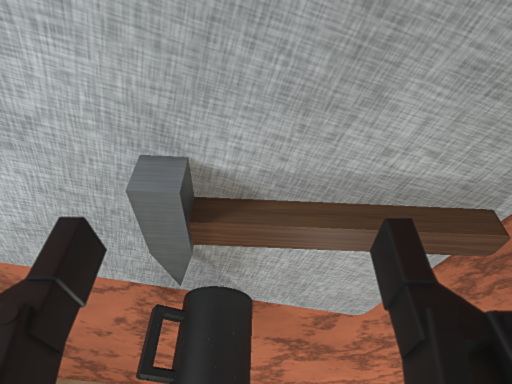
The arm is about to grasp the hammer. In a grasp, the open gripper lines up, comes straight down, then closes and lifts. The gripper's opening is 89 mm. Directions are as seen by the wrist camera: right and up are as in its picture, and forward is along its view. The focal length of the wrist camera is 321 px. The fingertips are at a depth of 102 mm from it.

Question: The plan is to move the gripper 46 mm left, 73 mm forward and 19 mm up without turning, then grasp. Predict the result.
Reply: It's held firmly, and lifts cleanly.
